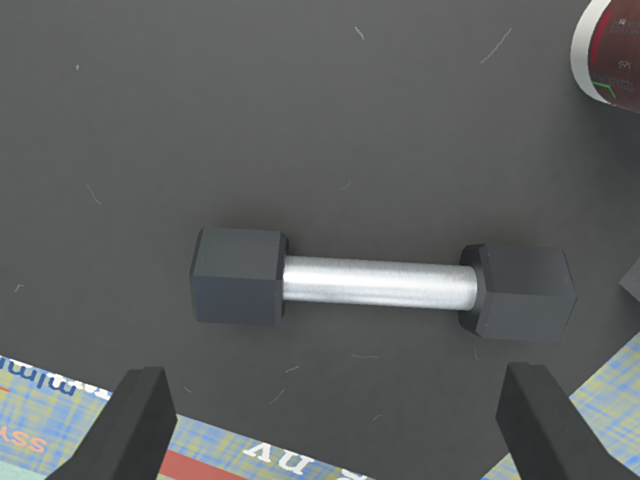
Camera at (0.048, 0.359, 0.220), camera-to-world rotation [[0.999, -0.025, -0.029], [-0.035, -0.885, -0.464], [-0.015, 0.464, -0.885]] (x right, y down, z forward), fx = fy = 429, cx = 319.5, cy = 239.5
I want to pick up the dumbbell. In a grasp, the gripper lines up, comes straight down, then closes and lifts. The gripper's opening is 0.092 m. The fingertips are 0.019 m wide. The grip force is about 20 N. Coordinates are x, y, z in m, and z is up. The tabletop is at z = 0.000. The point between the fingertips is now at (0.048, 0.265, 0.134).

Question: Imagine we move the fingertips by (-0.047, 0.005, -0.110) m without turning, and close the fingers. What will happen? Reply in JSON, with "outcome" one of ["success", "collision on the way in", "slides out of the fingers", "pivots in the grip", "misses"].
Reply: {"outcome": "slides out of the fingers"}

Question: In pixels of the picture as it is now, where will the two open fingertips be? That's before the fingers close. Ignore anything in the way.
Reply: (147, 219) and (328, 215)
